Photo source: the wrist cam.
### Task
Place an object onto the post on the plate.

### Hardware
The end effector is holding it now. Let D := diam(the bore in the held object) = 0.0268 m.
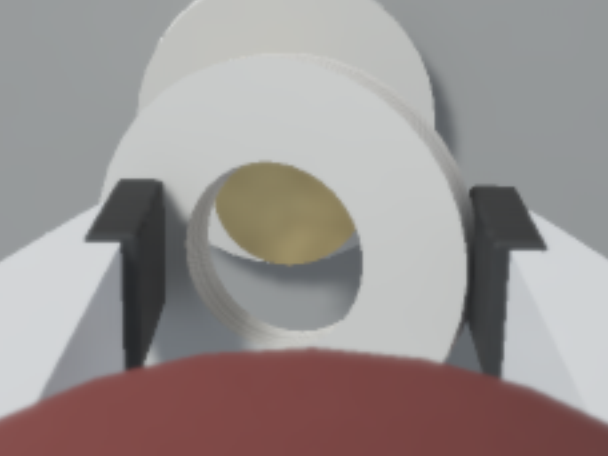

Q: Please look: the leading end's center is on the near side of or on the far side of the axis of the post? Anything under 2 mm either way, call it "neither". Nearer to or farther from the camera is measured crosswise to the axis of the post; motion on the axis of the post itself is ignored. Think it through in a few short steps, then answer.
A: Leading end at (291, 243), post at (290, 192)
Gap along the axis ≈ 10.9 mm
Pushed straight on, it lands at (290, 219)
Its miss has a component of 26.6 px to the far side
Scale that way ≈ 6.19 px/mm
Offset = 26.6 / 6.19 = 4.3 mm
=> Far side
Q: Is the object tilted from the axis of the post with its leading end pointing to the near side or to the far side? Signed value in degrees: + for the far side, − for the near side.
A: 7
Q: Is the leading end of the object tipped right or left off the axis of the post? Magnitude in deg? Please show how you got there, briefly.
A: Leading end at (291, 243)
10 mm back along its center line: (265, 260)
If it were straight, that would be at (293, 267)
The difference has a component of 27.3 px left
At about 7.26 px/mm, that's 27.3 / 7.26 = 3.8 mm
Its tail end leans asin(3.8 / 10) = 22° that way, so its leading end points right
=> 22° right
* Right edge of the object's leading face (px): (479, 249)
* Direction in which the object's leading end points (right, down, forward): [0.35, -0.19, 0.92]
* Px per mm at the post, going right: 6.5
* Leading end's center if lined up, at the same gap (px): (291, 215)
